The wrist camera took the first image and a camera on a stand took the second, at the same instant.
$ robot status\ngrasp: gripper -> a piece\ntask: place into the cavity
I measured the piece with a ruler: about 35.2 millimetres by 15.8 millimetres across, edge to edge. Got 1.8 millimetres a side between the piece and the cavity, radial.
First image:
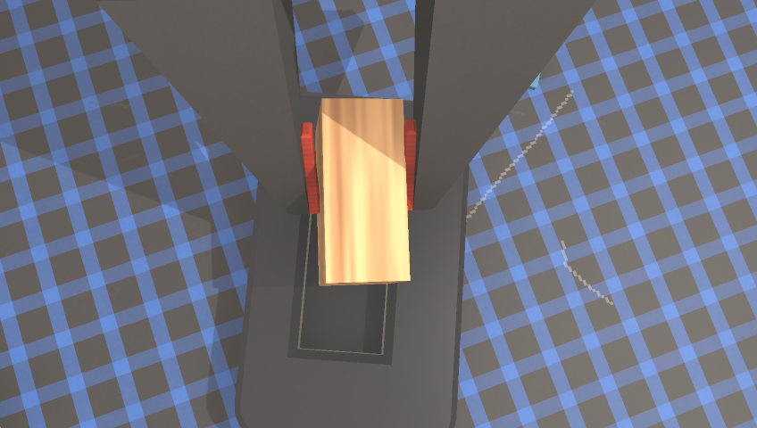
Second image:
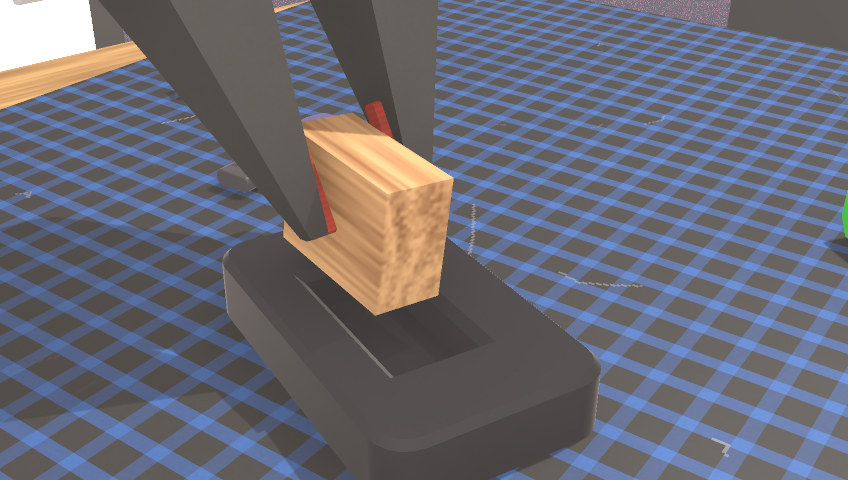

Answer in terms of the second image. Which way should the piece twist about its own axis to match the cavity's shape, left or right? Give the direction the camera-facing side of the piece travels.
Left
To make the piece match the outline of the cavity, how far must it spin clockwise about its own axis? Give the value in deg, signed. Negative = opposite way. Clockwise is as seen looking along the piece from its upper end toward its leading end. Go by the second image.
6
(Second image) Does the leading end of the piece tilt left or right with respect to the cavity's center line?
Left
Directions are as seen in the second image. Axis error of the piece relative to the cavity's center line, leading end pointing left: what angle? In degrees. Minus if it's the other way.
6
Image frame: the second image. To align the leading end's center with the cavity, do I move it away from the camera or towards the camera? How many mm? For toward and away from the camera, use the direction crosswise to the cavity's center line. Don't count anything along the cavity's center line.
11.6 mm towards
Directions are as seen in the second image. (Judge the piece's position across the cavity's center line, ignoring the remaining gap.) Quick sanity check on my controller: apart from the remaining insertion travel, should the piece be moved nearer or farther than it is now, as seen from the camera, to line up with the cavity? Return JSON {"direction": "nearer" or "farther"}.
{"direction": "nearer"}
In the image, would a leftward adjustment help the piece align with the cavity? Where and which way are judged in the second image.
No
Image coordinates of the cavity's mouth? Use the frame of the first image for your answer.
(347, 266)
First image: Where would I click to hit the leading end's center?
(351, 207)
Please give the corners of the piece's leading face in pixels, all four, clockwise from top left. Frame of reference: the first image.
(315, 131), (383, 131), (388, 283), (318, 285)
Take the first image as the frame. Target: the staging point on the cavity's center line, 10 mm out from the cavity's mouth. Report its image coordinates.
(347, 261)
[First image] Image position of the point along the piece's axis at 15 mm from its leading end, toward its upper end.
(358, 197)
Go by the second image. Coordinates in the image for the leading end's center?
(358, 265)
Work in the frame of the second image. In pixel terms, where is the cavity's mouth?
(388, 305)
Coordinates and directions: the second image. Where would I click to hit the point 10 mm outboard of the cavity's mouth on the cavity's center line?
(388, 263)
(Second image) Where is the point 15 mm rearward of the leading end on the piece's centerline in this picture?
(363, 202)
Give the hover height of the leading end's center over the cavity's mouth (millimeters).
2.8
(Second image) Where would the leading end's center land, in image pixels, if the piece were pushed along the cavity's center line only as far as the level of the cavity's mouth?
(358, 276)
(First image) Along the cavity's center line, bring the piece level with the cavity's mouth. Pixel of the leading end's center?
(351, 209)
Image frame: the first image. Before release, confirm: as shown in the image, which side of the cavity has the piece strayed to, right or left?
Right
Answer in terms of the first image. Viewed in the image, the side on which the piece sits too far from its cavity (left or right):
Right
